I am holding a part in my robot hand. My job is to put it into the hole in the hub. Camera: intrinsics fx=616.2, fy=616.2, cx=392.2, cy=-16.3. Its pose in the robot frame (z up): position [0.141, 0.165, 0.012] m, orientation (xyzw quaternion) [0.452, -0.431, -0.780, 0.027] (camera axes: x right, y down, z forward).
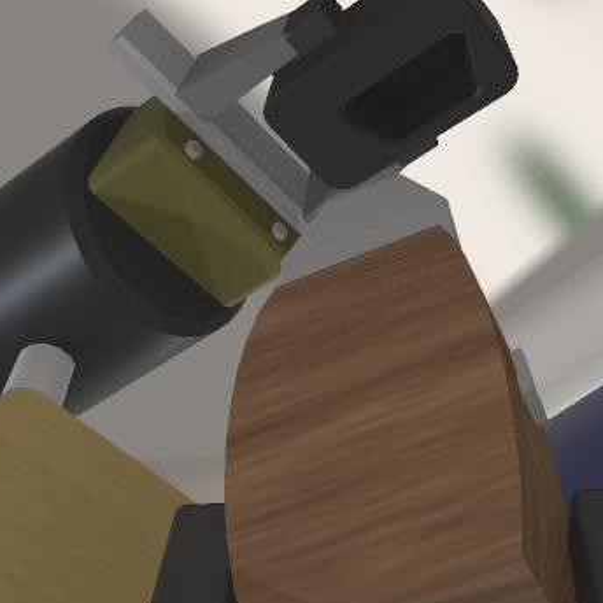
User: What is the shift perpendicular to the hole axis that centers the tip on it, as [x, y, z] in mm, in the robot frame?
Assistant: [-2.0, -1.9, -14.2]
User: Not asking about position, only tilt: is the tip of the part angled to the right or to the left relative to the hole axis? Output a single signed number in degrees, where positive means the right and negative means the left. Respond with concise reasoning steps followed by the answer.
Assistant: Tip at [369, 200]
50 mm back along its center line: [400, 460]
If it were straight, that would be at [361, 455]
The difference has a component of 38.4 px to the right
At about 7.38 px/mm, that's 38.4 / 7.38 = 5.2 mm
Its tail end leans asin(5.2 / 50) = 6° that way, so its tip points to the left
Final answer: -6
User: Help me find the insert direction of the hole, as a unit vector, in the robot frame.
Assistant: [-0.55, 0.84, -0.04]
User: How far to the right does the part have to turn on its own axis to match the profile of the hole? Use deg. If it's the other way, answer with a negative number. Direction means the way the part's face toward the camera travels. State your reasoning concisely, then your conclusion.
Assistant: Across its tip, its midline runs from [331, 215] to [406, 185]
Matched to the hole, that would run from [337, 221] to [401, 178]
So it's rolled about 15° to the right
Final answer: -15
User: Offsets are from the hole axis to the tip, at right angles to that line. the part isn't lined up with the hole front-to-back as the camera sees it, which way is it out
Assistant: back, away from the camera
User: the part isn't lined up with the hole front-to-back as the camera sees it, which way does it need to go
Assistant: forward, toward the camera
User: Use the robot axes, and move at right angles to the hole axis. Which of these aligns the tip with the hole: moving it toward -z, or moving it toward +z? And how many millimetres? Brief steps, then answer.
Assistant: Move to the right ≈ 11.9 mm, along [-0.58, -0.41, -0.70]
Move further from the camera ≈ -8.2 mm, along [-0.60, -0.36, 0.71]
z: 11.9 × -0.7 + -8.2 × 0.71 = -14.2 mm
Final answer: 14.2 mm -z
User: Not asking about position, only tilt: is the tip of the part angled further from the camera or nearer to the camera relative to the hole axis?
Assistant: Nearer
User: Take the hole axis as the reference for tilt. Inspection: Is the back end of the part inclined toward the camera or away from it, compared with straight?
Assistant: The back end is inclined 2° away from the camera.
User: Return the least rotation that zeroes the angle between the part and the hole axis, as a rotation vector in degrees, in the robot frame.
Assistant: [-2, -1, 6]
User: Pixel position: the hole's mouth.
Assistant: [417, 95]
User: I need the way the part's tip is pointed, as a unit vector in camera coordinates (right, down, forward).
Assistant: [-0.12, -0.39, 0.91]
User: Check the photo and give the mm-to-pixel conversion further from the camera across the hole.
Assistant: 3.5
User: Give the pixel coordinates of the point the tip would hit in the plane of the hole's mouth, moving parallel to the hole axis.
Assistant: [371, 125]
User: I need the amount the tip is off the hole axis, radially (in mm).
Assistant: 14.5
